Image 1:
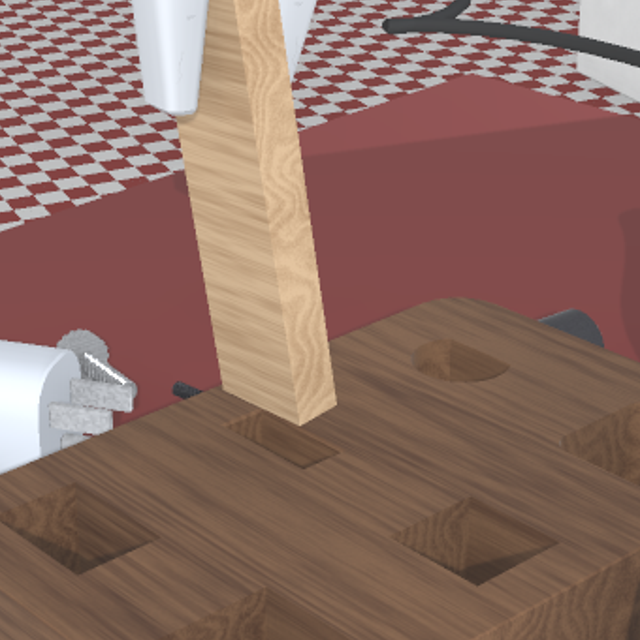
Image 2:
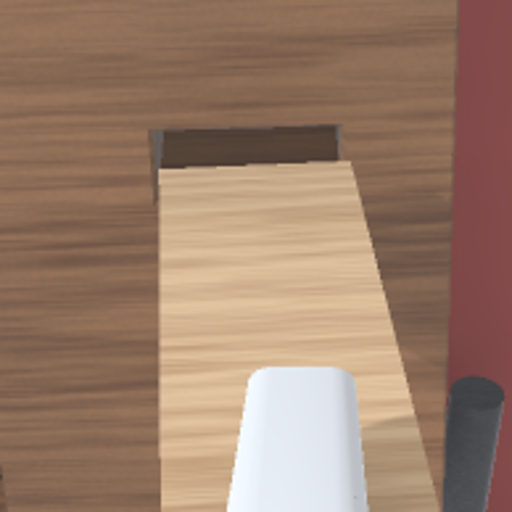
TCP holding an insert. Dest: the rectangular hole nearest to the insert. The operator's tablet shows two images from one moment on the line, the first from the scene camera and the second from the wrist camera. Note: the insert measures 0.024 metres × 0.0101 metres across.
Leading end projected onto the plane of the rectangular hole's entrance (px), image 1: [279, 435]
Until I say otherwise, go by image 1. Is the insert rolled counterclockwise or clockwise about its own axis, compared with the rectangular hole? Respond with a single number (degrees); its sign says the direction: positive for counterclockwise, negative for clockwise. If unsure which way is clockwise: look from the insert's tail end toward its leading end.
-1
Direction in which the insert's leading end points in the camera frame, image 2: [-0.10, -0.45, 0.89]
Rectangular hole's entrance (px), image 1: [282, 437]
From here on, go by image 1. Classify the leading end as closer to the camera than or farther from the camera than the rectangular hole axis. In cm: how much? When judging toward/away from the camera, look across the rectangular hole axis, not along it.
0.07 cm farther
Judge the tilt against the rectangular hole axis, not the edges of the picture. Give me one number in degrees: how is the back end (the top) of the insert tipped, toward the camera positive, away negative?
+3°
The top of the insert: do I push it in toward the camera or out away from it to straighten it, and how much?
Out away from the camera, 3 degrees
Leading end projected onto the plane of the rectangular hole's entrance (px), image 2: [256, 165]
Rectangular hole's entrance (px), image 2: [248, 165]
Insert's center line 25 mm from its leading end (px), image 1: [262, 290]
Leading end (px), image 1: [279, 397]
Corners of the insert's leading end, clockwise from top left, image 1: [223, 390], [259, 370], [336, 404], [299, 426]
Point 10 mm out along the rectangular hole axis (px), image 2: [248, 205]
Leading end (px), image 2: [256, 201]
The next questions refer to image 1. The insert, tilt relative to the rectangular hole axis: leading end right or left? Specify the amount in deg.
7° right
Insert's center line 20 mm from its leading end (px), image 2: [265, 273]
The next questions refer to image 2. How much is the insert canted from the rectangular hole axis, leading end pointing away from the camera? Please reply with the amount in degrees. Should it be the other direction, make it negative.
7
